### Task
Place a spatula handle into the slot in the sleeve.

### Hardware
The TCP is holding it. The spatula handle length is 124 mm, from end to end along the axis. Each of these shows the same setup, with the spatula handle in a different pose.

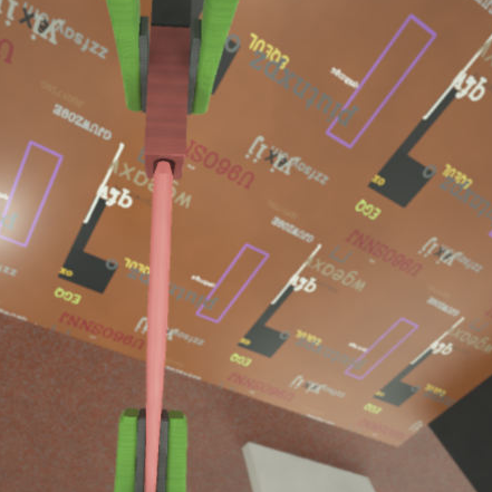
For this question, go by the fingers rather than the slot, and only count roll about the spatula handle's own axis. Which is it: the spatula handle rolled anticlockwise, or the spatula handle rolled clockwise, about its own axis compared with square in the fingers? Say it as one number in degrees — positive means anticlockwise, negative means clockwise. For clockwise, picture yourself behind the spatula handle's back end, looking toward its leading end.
0.0

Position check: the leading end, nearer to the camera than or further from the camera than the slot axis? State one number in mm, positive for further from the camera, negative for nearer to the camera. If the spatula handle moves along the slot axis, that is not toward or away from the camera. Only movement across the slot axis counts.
-3.9

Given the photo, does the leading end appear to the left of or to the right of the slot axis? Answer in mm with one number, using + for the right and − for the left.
-0.2

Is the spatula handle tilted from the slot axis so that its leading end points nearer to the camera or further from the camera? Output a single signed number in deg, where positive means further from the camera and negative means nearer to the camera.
-2.3

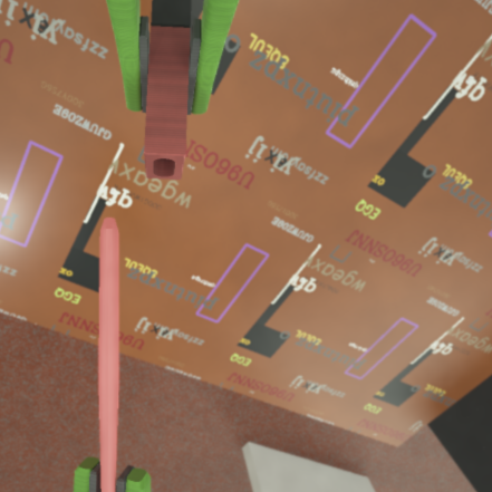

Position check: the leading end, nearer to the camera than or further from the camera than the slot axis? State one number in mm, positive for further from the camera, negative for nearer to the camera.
+5.6

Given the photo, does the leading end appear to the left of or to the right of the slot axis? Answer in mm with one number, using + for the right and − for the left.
-14.3

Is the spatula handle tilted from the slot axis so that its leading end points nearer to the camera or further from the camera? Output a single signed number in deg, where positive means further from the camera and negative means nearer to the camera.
+5.0

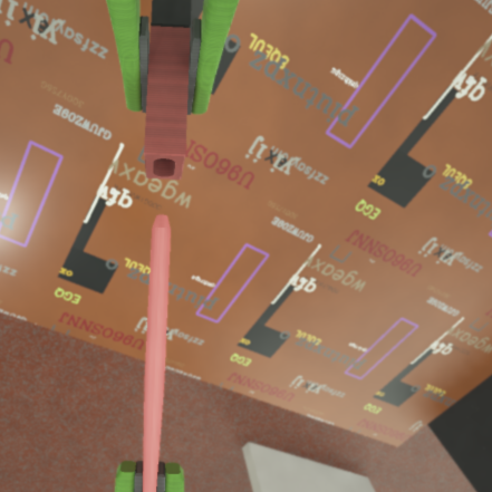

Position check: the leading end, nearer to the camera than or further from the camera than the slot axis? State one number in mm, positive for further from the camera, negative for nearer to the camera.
0.0

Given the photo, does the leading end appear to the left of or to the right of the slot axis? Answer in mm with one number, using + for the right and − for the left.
0.0

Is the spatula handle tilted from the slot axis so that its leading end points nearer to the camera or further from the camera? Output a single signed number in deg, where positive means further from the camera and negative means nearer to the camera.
0.0

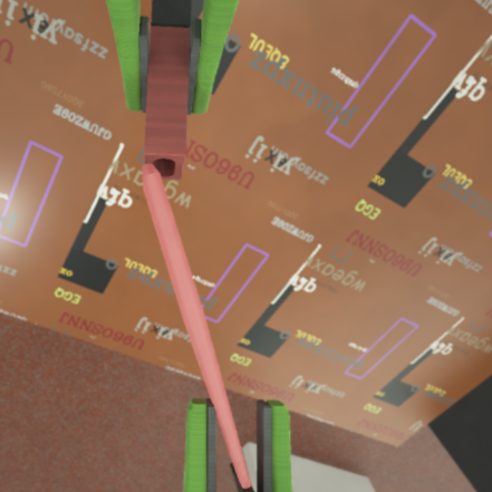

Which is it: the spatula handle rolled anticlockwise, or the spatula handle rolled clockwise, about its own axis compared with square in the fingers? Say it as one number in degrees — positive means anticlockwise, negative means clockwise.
+0.2

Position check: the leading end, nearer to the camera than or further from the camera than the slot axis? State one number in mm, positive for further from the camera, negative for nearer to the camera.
-0.5

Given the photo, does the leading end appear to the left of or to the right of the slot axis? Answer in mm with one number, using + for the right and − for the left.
-4.6

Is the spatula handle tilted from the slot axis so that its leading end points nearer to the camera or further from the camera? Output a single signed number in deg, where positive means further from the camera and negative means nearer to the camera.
+1.6

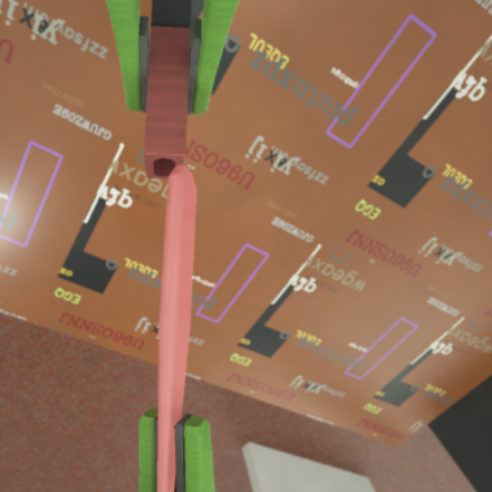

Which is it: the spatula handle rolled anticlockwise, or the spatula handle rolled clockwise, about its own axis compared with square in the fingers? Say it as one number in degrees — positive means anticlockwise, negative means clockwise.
-4.0

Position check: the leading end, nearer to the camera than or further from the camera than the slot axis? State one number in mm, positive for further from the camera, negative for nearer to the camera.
+0.2

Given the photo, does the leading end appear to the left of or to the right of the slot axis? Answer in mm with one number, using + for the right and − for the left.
+5.5

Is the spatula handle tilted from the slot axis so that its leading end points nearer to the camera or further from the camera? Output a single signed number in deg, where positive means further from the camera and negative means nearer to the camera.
+4.4

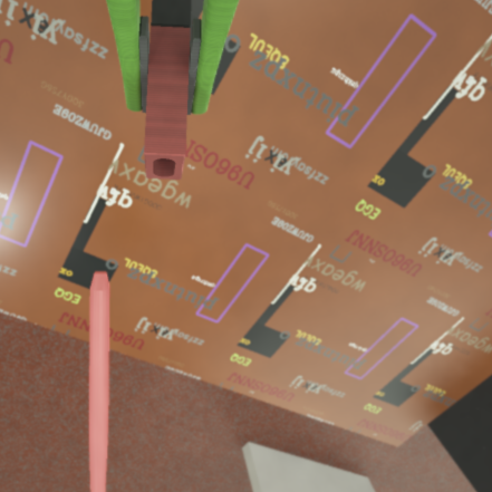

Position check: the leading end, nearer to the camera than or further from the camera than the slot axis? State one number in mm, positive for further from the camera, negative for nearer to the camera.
+1.6

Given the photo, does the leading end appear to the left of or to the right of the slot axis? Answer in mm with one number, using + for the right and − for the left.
-15.7

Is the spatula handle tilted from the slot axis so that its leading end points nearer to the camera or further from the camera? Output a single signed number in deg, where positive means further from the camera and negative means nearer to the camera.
-10.6

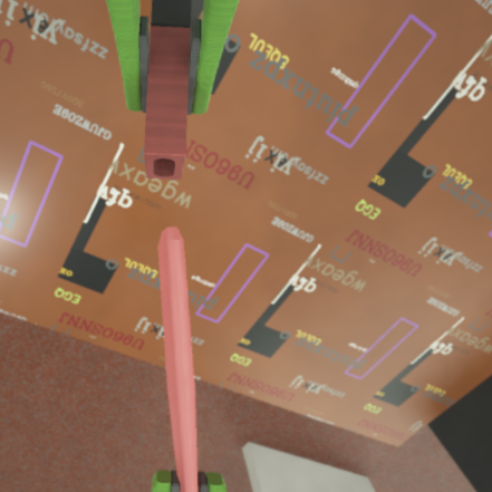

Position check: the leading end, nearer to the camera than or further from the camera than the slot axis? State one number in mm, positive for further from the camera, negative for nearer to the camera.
+0.7

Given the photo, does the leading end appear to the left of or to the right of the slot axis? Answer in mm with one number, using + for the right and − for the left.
+2.2

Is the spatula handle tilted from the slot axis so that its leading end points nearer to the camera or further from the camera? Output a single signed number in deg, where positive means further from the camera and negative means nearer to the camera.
-0.6

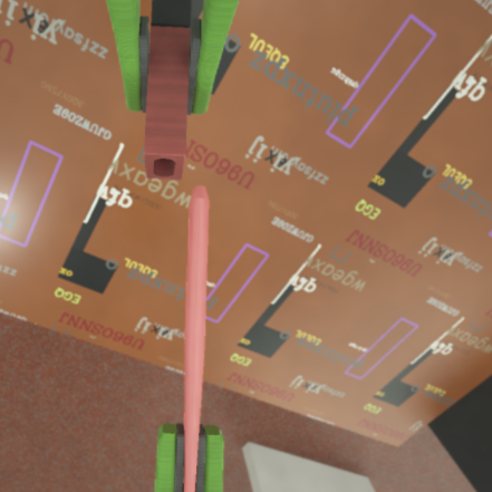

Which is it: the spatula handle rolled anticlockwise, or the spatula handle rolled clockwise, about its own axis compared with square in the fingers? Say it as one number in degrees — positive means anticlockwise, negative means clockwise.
+2.1

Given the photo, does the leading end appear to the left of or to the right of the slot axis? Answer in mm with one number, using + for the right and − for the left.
+10.0

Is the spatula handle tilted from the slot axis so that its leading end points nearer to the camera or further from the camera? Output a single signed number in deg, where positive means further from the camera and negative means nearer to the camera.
-3.1
